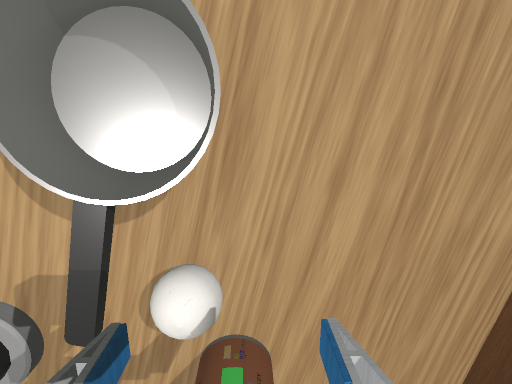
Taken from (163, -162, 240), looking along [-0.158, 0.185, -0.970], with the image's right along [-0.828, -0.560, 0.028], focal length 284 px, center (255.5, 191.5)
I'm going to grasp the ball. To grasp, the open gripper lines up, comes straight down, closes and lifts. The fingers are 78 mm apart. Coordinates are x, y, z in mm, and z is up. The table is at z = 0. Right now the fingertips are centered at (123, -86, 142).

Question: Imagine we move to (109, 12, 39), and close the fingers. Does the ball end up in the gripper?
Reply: No
